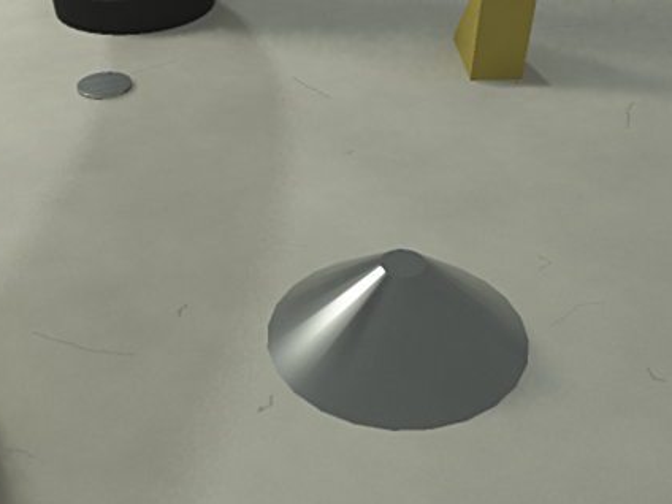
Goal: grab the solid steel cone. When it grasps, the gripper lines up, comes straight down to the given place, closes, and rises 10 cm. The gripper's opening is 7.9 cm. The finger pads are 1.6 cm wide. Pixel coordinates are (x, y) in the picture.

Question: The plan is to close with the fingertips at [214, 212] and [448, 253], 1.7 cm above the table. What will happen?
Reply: A finger hits the solid steel cone on the way in.
